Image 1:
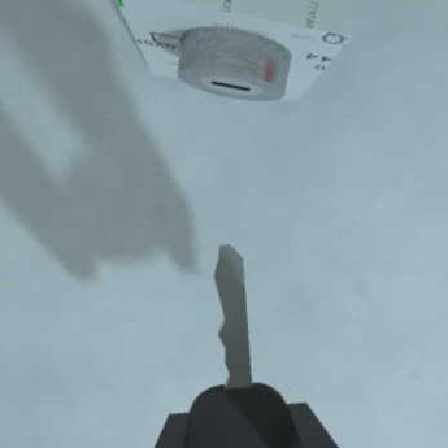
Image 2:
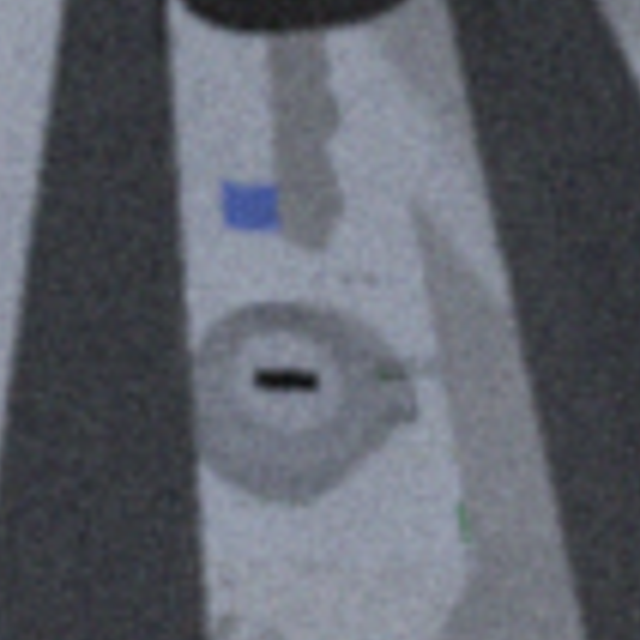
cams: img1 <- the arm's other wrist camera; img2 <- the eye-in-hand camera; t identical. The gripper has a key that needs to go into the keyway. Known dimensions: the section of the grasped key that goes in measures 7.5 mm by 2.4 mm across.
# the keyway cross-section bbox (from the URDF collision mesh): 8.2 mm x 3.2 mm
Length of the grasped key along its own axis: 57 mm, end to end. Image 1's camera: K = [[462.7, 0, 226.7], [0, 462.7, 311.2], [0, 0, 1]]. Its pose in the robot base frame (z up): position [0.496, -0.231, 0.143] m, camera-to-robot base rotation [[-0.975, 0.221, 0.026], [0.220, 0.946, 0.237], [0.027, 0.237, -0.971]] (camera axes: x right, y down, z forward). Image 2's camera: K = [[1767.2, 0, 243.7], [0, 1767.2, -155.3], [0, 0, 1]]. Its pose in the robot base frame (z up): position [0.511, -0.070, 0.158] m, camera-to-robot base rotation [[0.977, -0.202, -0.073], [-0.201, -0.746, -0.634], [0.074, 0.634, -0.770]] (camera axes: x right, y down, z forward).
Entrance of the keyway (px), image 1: [231, 86]
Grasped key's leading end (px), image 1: [224, 245]
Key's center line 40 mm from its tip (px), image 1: [238, 413]
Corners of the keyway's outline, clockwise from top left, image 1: [211, 80], [250, 88], [249, 91], [211, 84]
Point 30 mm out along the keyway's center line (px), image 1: [208, 228]
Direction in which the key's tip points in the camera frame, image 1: [-0.08, -0.96, -0.26]
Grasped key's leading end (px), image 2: [316, 243]
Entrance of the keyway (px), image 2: [286, 380]
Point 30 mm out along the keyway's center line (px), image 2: [341, 221]
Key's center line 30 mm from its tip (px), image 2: [304, 42]
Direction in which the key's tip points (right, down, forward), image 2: [0.06, 0.78, 0.63]
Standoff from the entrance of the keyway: 32.6 mm
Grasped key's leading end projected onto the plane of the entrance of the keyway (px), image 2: [258, 419]
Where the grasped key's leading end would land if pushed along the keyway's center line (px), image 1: [251, 83]
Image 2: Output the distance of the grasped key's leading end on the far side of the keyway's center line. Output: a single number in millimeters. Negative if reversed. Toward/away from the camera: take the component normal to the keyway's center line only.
-6.5
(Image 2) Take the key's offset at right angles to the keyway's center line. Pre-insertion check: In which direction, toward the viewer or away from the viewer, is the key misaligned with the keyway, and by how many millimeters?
Toward the viewer, 6.5 mm
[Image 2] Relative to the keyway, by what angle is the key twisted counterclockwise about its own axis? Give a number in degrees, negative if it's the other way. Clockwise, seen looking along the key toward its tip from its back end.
0.0
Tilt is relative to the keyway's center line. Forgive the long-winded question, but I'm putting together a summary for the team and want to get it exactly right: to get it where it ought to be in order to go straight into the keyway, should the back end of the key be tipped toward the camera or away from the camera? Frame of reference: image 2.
Away
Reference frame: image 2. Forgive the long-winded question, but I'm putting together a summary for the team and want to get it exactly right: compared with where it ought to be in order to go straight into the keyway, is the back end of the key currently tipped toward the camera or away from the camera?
Toward
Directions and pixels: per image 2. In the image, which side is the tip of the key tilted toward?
Right
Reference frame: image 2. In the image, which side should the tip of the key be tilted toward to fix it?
Left
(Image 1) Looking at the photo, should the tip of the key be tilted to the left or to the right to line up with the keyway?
To the right.
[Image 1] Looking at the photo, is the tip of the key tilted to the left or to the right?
To the left.
